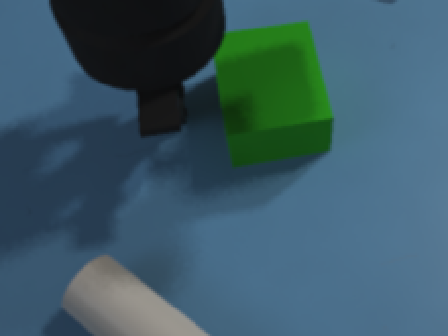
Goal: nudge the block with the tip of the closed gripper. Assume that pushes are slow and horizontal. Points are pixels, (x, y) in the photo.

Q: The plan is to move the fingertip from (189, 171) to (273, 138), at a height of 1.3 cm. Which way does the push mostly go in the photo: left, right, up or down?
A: right

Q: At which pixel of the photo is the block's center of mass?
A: (270, 93)

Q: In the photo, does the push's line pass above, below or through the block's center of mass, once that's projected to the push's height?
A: Below it

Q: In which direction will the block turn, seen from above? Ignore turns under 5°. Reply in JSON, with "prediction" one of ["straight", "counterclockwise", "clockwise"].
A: {"prediction": "counterclockwise"}
